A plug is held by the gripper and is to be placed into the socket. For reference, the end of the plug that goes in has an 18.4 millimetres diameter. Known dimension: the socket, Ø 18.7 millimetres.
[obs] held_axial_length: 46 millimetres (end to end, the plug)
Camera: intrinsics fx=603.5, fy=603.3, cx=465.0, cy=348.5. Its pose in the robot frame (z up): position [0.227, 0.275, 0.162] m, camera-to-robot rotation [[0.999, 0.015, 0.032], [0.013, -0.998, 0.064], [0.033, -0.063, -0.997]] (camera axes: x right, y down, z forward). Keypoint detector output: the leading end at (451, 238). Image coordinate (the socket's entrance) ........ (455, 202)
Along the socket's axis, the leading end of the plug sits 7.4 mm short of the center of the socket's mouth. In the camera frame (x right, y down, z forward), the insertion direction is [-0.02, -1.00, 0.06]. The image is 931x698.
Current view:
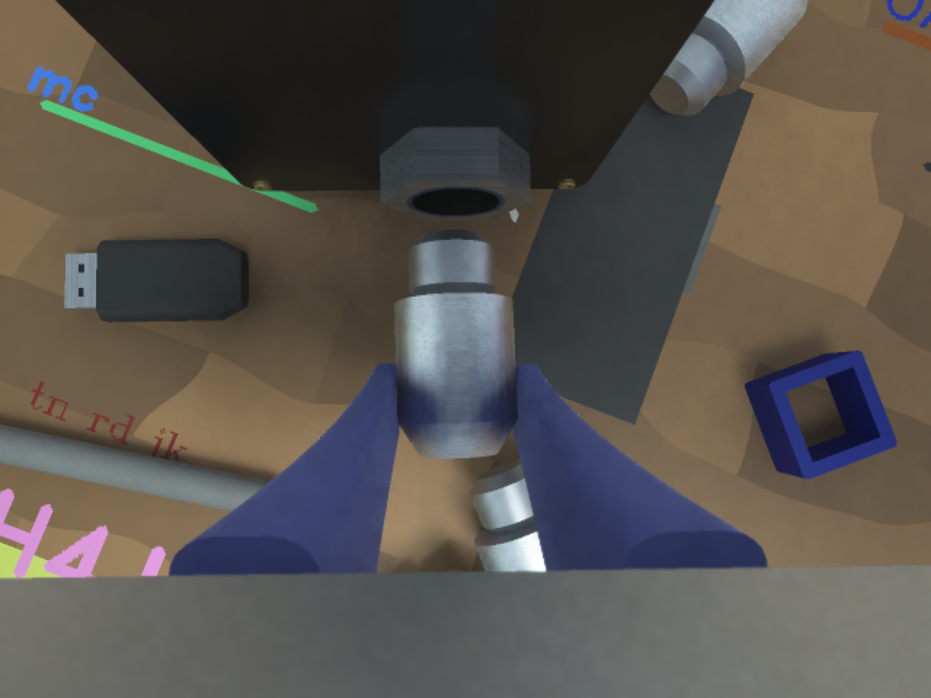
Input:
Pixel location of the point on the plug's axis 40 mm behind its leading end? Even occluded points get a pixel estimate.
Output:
(458, 426)
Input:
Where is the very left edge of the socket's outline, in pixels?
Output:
(412, 203)
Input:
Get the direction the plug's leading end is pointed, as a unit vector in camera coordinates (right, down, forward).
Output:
[-0.04, -1.00, 0.08]
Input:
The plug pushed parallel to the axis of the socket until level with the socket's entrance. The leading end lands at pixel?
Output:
(450, 204)
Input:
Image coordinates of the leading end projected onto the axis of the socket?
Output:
(456, 237)
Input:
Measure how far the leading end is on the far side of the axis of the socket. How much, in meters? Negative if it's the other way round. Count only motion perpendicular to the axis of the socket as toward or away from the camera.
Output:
0.001
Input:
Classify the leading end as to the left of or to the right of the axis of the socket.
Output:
left
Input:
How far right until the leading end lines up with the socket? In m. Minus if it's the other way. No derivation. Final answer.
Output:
0.001
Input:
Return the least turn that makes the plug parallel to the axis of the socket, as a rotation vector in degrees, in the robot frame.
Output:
[1, 0, -1]
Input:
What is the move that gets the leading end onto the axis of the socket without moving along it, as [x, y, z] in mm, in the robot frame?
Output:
[1.1, 0.0, 0.8]
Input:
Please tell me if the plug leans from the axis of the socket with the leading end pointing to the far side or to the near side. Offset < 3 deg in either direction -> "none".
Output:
none
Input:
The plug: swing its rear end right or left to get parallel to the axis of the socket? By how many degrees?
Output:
left, 1 deg
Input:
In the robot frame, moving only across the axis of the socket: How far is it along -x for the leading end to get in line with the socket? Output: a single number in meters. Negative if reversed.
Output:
-0.001
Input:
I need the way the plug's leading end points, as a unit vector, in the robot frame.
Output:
[-0.05, 1.00, -0.02]
